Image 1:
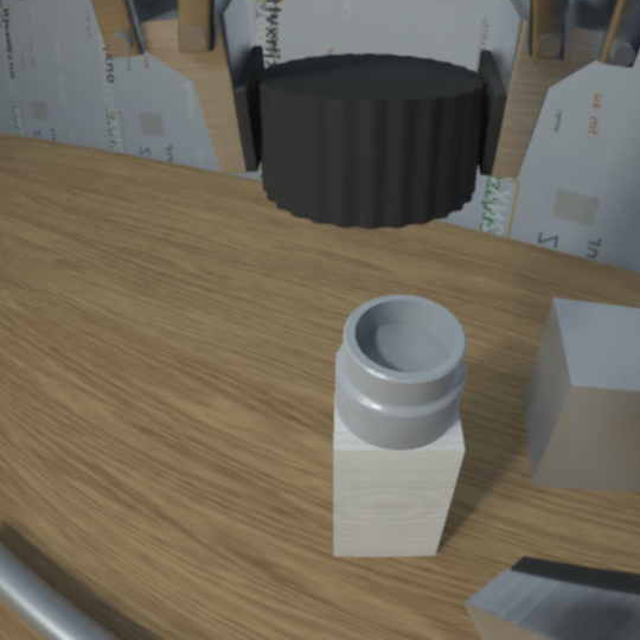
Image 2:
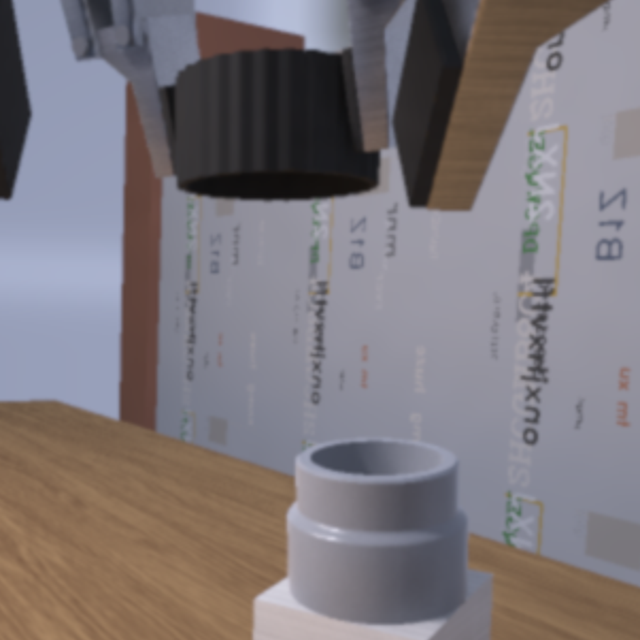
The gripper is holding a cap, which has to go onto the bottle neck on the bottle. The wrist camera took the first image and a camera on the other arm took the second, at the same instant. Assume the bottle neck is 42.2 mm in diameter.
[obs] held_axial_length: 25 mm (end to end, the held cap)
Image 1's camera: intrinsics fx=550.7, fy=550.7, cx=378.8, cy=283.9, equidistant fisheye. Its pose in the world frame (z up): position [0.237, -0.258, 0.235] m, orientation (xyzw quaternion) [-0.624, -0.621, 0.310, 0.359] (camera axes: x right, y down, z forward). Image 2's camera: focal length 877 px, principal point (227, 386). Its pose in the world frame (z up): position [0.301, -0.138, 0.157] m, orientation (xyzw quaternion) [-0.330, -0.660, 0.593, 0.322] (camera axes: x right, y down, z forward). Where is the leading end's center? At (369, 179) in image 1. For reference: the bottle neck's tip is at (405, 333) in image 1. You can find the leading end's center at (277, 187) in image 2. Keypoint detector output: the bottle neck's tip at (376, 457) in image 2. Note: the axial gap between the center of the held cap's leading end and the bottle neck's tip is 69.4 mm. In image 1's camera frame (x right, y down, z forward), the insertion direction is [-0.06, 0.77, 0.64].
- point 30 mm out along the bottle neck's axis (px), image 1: (415, 263)
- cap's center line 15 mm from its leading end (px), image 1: (370, 117)
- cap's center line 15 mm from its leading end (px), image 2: (277, 123)
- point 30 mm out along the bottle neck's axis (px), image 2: (376, 343)
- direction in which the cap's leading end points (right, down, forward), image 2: [0.00, 1.00, 0.07]
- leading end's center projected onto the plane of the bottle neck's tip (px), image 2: (283, 467)
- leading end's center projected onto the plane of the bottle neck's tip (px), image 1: (357, 377)

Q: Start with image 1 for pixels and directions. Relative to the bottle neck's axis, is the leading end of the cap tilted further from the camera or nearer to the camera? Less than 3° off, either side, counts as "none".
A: nearer

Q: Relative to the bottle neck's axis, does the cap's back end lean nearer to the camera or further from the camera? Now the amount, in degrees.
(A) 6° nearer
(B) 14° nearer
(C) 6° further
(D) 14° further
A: C

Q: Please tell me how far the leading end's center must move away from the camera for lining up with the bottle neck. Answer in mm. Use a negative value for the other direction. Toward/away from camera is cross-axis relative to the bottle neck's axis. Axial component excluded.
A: 21.6

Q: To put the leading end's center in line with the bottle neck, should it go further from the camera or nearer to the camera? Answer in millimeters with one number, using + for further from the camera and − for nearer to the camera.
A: 21.6

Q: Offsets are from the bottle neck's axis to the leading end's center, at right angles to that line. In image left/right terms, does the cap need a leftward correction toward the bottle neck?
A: No

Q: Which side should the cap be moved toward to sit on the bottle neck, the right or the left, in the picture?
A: right

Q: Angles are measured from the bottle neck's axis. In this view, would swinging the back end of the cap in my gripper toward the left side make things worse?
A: Yes

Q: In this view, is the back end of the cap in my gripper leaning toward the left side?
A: Yes

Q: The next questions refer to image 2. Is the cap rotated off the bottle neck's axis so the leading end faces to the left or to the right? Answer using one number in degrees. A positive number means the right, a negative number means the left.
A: -1
